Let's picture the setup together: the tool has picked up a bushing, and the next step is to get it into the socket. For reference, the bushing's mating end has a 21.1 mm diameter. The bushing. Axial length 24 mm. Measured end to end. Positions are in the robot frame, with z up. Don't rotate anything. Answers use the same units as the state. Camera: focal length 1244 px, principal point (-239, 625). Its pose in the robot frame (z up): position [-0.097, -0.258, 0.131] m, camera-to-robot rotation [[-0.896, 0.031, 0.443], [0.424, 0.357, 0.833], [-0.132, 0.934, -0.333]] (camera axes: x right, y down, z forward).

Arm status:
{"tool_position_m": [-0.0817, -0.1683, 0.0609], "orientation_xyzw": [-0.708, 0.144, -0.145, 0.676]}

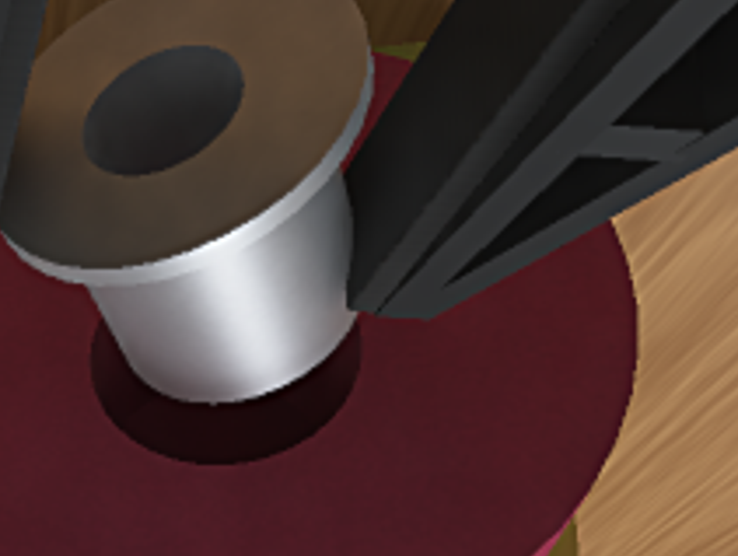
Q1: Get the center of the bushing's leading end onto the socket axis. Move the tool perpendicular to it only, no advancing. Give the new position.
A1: [-0.0807, -0.1684, 0.0610]
